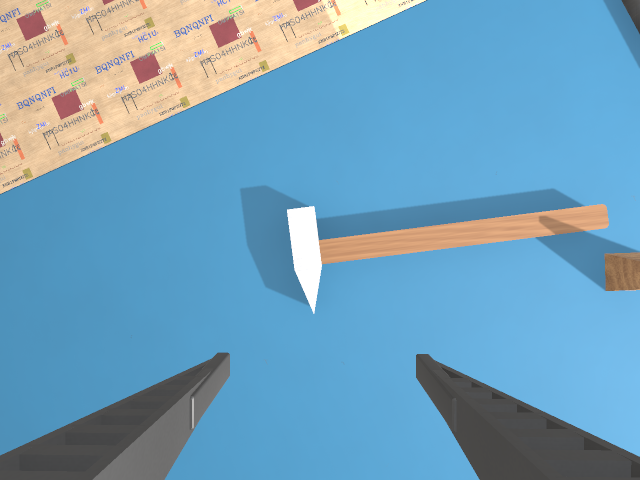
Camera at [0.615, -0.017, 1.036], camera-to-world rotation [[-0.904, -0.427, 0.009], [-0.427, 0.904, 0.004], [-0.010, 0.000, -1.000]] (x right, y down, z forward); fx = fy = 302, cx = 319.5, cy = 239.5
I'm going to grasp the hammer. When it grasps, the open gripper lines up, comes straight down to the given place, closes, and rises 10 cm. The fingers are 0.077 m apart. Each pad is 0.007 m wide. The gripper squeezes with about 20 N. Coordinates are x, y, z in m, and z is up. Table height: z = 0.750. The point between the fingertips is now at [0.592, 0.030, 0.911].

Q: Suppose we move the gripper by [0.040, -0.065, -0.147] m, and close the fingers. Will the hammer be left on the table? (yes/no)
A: no

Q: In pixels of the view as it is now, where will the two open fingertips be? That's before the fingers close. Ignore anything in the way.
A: [270, 213] and [356, 214]
